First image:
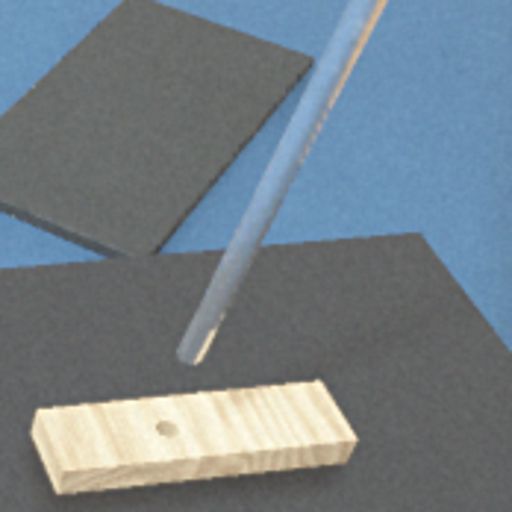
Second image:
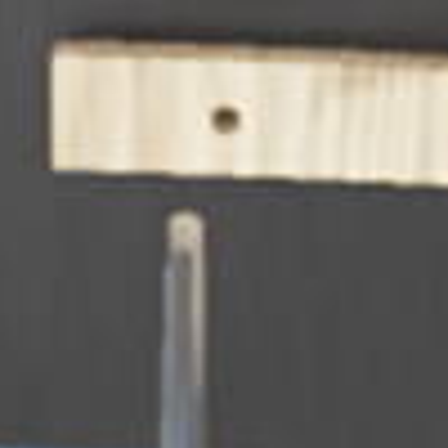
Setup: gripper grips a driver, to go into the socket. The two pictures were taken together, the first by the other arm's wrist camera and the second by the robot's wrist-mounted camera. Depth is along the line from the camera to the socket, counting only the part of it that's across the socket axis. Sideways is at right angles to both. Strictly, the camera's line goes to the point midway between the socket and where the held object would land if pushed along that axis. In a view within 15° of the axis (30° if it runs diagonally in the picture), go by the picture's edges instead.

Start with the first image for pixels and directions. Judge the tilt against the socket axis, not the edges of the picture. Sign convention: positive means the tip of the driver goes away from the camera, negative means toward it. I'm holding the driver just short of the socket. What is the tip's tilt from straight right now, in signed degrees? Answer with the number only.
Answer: 5
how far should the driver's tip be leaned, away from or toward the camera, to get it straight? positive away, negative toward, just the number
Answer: -5°
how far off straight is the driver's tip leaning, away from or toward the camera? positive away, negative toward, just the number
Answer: +5°
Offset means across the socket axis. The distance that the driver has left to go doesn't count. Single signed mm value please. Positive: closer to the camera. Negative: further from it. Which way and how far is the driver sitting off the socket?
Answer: 7.6
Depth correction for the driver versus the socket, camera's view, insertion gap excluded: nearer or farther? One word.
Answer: farther
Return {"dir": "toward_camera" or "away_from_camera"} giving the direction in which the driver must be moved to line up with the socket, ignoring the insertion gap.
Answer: {"dir": "away_from_camera"}
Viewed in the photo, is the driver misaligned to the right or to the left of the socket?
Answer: Left
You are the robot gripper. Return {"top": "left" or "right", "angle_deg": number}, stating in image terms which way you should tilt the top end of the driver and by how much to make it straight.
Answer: {"top": "left", "angle_deg": 5}
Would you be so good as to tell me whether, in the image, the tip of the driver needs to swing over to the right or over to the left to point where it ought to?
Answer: It needs to swing 5° over to the right.
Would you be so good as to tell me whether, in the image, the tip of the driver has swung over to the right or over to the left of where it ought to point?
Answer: It has swung 5° over to the left.
